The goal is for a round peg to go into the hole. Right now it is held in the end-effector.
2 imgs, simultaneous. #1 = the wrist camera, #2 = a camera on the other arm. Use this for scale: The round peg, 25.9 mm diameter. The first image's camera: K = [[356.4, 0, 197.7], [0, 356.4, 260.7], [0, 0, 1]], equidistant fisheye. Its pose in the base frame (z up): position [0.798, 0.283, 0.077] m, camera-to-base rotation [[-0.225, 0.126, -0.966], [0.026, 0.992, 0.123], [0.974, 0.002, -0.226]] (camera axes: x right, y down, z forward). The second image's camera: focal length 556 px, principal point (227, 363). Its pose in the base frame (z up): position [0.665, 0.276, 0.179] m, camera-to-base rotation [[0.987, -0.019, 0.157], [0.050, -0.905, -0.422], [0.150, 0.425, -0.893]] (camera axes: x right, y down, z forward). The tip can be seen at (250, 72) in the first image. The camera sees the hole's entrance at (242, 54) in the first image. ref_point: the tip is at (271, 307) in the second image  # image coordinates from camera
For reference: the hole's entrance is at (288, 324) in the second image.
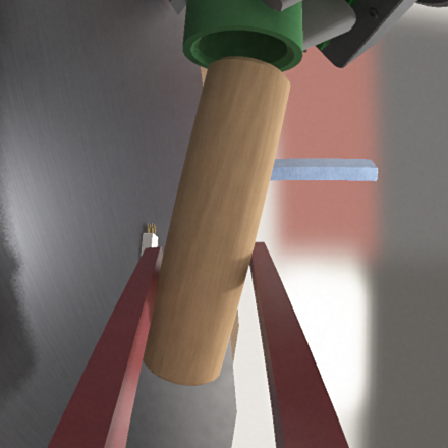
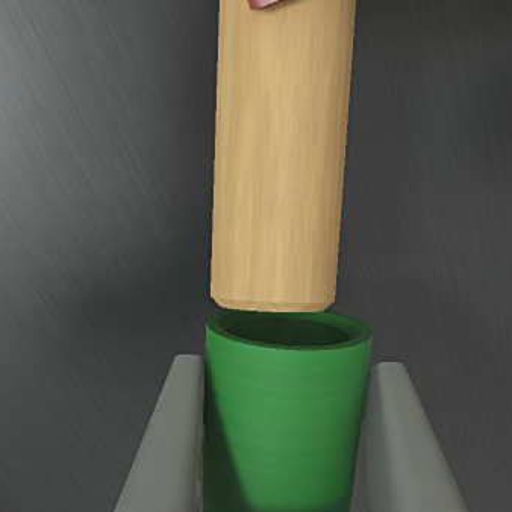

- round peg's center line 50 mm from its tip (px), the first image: (213, 227)
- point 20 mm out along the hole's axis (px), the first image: (239, 115)
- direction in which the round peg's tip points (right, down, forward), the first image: [0.23, -0.96, -0.15]
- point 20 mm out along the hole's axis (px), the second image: (295, 231)
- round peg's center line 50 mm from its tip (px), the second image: (284, 50)
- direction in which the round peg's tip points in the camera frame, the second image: [-0.04, 0.98, 0.18]
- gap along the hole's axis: 4 mm
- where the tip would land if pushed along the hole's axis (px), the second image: (270, 327)
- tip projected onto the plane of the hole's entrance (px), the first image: (250, 60)
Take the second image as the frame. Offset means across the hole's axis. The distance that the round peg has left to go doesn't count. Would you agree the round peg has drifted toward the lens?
Yes
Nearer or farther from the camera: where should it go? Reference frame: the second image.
farther
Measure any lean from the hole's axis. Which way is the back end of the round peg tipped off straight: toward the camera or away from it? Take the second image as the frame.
The back end is tipped away from the camera.
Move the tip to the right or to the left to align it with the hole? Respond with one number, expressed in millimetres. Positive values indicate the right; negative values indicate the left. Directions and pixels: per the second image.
4
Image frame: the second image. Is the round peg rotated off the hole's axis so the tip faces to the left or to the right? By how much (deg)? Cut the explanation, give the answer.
right, 1°
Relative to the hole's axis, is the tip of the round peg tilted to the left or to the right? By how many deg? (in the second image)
right, 1°
